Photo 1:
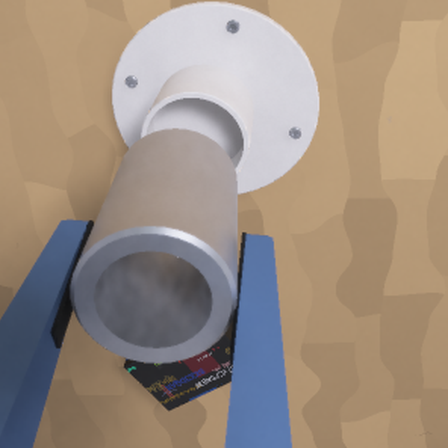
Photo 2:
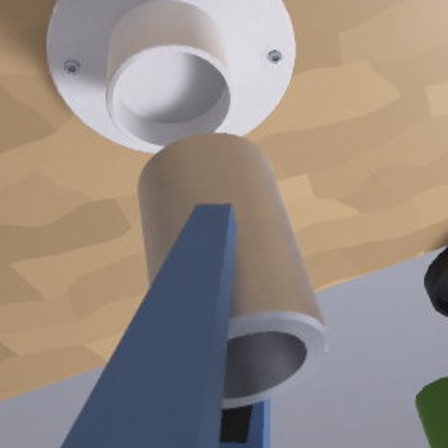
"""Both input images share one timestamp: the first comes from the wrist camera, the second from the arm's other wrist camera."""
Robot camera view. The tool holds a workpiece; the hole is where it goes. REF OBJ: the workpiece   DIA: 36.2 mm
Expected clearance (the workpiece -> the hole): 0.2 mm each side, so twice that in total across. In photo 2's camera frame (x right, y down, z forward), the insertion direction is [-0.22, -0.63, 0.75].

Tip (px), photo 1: [177, 183]
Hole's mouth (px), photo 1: [194, 143]
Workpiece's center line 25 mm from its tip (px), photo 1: [168, 227]
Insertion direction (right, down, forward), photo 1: [0.07, -0.41, 0.91]
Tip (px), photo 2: [206, 183]
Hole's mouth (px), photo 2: [173, 101]
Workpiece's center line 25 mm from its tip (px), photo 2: [223, 254]
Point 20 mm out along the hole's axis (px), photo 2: [176, 139]
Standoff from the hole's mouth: 42 mm
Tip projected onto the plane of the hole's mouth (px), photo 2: [195, 98]
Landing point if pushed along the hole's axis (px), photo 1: [196, 126]
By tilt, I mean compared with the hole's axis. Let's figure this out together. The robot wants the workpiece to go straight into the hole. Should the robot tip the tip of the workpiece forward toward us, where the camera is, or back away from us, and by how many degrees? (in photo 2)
Back away from us, 4 degrees.
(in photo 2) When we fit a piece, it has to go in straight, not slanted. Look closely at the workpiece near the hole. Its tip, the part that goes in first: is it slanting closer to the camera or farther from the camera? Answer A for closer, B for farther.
A
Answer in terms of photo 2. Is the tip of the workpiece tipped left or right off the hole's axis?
Left
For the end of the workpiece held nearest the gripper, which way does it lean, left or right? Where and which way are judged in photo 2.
right
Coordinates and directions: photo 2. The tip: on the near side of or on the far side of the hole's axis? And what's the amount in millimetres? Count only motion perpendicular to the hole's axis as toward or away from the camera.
0 mm
